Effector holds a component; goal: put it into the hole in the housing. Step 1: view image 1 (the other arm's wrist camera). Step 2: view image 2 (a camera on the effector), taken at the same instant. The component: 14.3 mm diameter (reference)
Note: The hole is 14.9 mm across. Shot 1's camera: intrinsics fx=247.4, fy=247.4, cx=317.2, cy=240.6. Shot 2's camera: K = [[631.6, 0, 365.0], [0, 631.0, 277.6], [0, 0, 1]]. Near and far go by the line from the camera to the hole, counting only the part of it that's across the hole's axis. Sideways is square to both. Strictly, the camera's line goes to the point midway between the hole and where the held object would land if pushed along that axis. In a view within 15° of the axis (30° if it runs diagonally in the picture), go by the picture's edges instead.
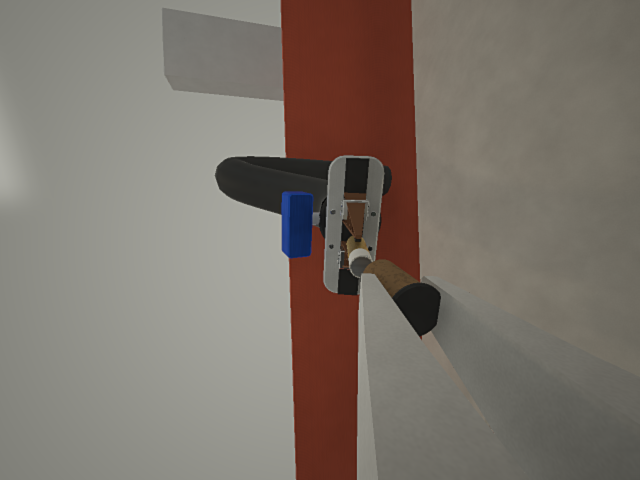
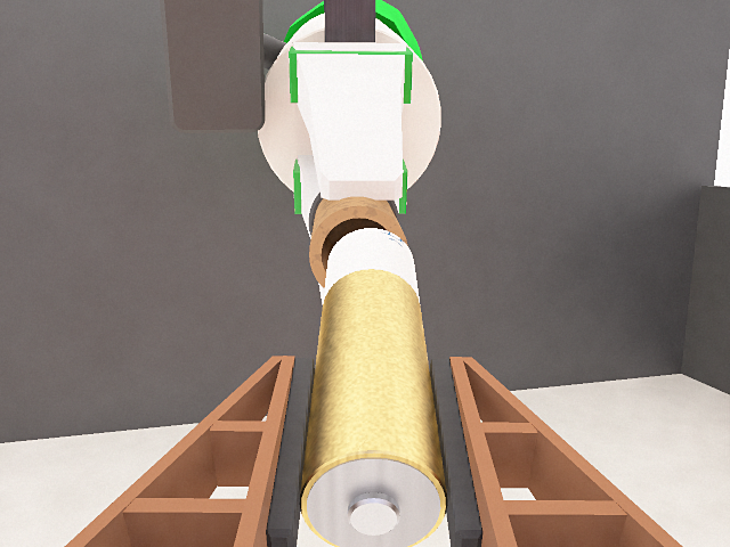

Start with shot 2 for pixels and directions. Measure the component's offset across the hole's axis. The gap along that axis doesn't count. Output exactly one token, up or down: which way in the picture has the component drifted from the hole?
up
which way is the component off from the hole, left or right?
right
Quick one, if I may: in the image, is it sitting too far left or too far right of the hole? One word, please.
right
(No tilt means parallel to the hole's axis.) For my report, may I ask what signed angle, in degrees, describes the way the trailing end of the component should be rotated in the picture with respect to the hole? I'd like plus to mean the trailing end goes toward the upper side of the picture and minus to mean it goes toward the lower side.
+13°
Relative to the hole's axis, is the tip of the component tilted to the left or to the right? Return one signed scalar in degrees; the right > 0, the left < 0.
3
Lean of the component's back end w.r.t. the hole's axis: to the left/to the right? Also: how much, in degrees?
3° left
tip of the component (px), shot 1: [361, 267]
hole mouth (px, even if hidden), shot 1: [380, 277]
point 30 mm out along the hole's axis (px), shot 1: [361, 260]
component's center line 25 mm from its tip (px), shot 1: [358, 253]
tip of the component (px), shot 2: [370, 266]
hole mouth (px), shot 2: [359, 255]
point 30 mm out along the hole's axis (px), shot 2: [366, 302]
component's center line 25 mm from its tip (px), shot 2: [371, 355]
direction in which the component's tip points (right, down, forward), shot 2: [0.00, -0.48, 0.88]
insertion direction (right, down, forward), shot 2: [-0.05, -0.27, 0.96]
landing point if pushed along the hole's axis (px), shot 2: [365, 240]
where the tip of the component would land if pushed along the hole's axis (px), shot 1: [374, 280]
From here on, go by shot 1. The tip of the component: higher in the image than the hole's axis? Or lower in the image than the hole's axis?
lower
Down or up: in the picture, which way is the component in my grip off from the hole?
down
